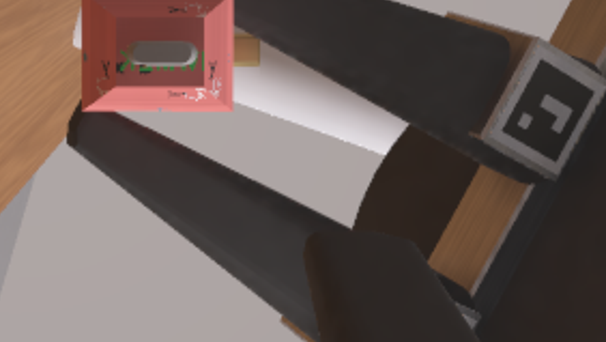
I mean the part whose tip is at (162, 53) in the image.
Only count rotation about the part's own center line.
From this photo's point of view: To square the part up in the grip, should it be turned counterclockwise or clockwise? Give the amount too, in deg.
clockwise, 28°
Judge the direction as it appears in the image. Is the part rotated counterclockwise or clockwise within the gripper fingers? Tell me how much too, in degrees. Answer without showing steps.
counterclockwise, 28°
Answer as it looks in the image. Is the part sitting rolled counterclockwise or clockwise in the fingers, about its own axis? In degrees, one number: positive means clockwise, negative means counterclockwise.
-28
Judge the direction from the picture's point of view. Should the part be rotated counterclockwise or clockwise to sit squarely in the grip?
clockwise
